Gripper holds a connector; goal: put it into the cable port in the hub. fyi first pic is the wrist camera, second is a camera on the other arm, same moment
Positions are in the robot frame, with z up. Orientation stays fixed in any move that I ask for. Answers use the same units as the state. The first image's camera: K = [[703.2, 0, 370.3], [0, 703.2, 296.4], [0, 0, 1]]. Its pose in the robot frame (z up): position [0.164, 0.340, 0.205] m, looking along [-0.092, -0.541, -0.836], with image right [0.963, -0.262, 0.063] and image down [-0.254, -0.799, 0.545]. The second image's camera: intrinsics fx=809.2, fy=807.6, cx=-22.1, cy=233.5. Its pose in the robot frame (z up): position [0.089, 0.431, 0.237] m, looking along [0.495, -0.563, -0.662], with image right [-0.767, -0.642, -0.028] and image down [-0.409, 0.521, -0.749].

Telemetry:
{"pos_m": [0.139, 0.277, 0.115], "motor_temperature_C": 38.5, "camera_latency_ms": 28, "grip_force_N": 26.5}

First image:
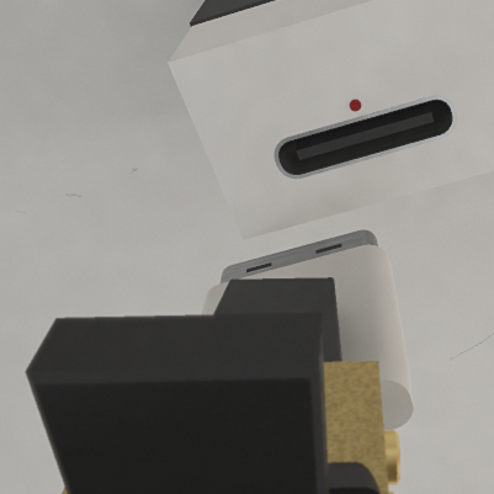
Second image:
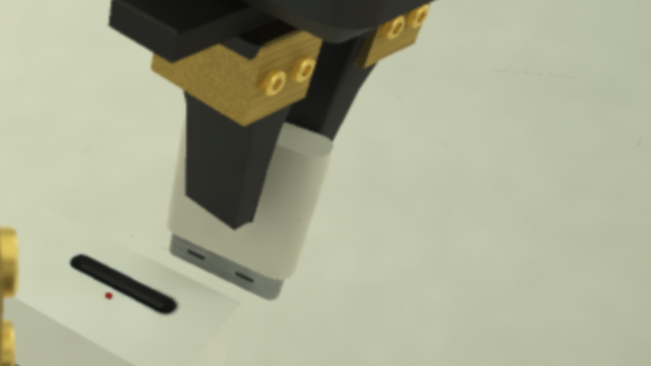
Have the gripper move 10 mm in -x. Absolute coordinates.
[0.129, 0.277, 0.115]
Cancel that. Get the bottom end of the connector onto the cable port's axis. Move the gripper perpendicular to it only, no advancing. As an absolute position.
[0.157, 0.296, 0.115]
